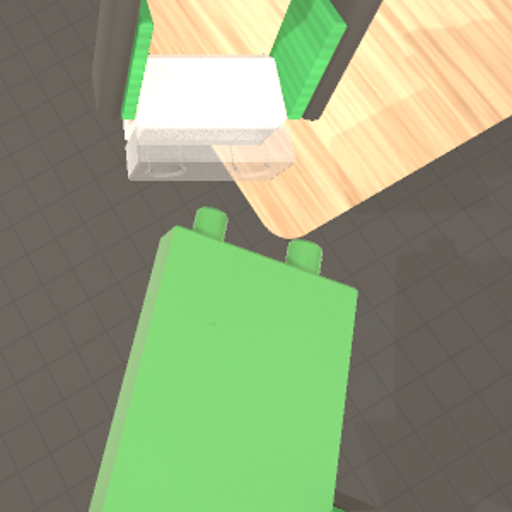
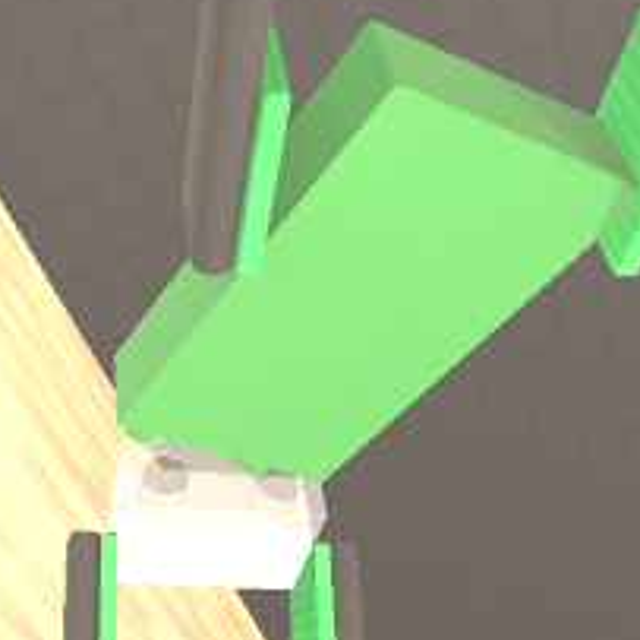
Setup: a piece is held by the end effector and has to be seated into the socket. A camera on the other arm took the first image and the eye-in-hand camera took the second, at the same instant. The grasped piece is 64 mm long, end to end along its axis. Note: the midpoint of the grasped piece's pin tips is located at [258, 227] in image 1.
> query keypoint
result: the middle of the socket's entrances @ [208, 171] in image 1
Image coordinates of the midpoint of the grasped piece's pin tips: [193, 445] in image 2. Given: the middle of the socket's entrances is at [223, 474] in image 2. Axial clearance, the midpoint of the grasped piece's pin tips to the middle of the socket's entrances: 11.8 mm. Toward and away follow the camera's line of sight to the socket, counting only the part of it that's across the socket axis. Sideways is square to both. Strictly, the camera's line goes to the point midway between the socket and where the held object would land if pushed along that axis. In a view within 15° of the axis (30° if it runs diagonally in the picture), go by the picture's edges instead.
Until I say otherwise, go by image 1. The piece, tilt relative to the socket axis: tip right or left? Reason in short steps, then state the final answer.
Tip at [258, 227]
30 mm back along its center line: [225, 400]
If it were straight, that would be at [292, 413]
The difference has a component of 64.6 px left
At about 6.6 px/mm, that's 64.6 / 6.6 = 9.8 mm
Its rear end leans asin(9.8 / 30) = 19° that way, so its tip points right
=> Right

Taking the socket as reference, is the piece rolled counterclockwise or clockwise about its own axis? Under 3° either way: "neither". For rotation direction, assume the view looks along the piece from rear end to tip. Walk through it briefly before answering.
Across its tip, its midline runs from [198, 206] to [320, 249]
Matched to the socket, that would run from [198, 206] to [320, 249]
So it's rolled about 0°
=> neither

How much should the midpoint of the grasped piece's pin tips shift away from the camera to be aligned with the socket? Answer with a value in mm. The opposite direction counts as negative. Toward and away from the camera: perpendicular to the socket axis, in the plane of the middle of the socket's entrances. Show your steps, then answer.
Image 1: tip at [258, 227], socket at [208, 171]
Image 2: tip at [193, 445], socket at [223, 474]
Let g be the gap along the axis, d the offset away from image 1's camera, and s the offset to the right in image 1
s ≈ 7.3 mm
In image 1 it looks 11.0 mm out along the axis: 0.96 g + 0.29 d - 0.01 s = 11.0
In image 2 it looks -5.0 mm across the axis (right is positive): -0.66 d - 0.75 s = -5.0
Solving: g = 11.8 mm, d = -0.7 mm
=> 0.7
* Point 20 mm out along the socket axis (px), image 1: [224, 276]
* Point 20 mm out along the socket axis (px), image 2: [249, 393]
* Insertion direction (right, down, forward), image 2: [-0.07, 0.70, 0.71]
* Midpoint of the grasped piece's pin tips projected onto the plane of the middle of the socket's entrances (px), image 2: [181, 492]
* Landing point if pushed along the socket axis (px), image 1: [247, 166]
